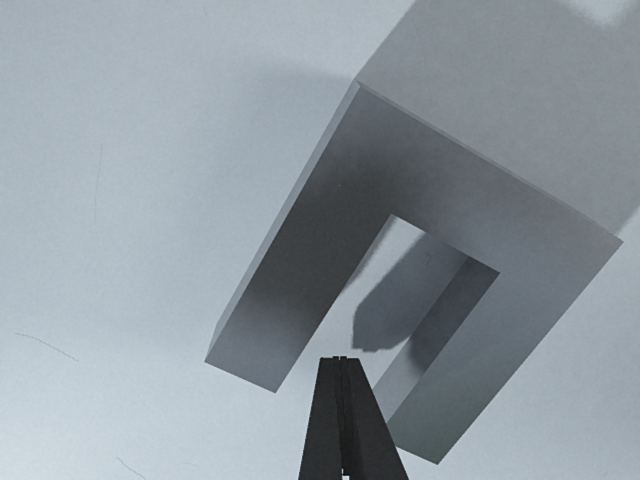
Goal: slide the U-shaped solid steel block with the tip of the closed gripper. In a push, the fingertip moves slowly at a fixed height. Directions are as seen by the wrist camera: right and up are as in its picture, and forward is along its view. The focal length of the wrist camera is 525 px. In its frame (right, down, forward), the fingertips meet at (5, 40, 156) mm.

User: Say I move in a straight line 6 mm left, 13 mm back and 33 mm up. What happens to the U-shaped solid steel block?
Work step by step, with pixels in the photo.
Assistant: The push goes from (338, 375) to (316, 268).
In the photo, it goes mostly up.
The center of mass is at (408, 272).
The push's line passes left of the center of mass.
Pushing up, left of the center of mass, turns it clockwise.
Answer: It slides, and turns clockwise by about 20° (seen from above).

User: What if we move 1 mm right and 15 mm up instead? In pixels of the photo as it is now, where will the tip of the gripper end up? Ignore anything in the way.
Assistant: (343, 326)
